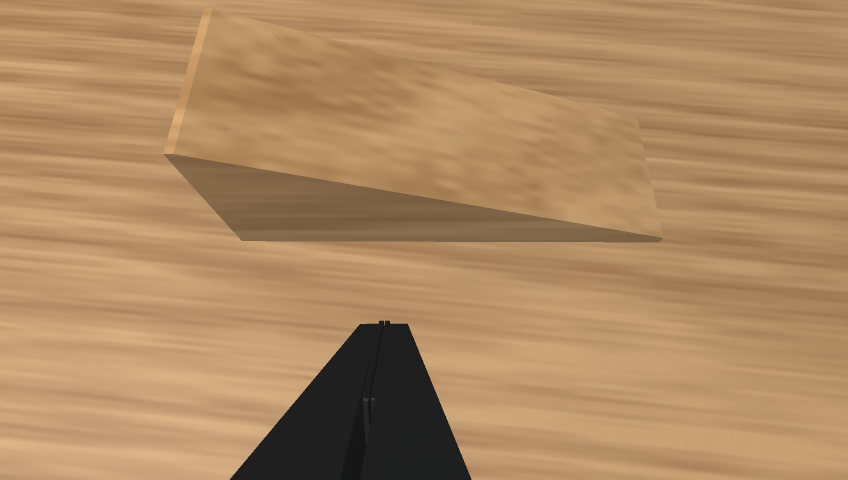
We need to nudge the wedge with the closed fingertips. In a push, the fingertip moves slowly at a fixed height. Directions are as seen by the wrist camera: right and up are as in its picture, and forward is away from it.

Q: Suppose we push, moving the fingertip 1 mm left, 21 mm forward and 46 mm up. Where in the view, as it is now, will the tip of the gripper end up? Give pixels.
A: (389, 162)

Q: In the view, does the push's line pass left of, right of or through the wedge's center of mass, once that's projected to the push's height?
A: Through it

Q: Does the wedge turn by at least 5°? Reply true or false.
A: false

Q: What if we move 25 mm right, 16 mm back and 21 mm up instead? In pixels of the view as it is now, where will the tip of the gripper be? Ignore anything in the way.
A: (512, 264)
